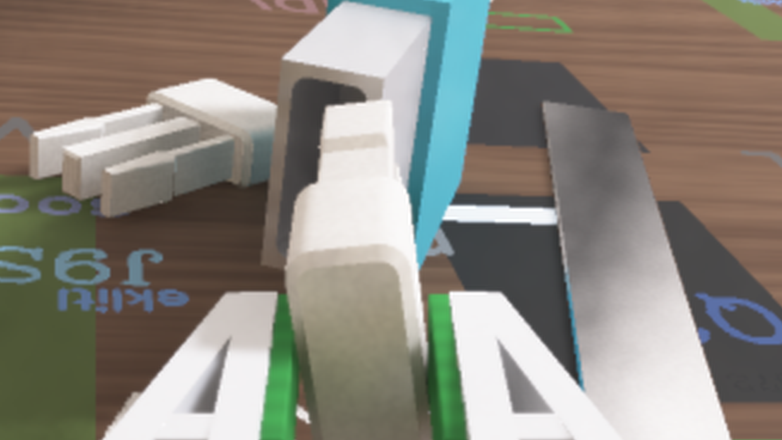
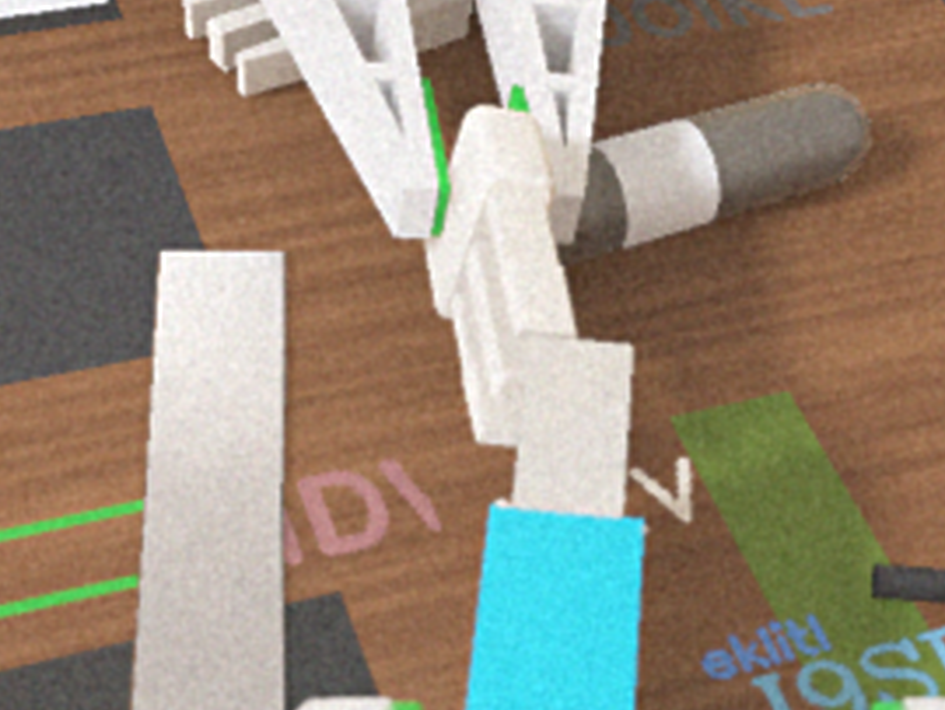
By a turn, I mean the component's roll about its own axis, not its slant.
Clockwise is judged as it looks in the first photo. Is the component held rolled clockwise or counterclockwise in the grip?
Counterclockwise
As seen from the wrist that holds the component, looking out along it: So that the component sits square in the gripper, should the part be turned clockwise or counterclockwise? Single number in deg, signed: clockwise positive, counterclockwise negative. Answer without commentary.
7
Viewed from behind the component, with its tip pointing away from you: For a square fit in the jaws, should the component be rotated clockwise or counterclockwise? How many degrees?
7° clockwise
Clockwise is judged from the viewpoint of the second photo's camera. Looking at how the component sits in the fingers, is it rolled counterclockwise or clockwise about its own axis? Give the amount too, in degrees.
7° clockwise
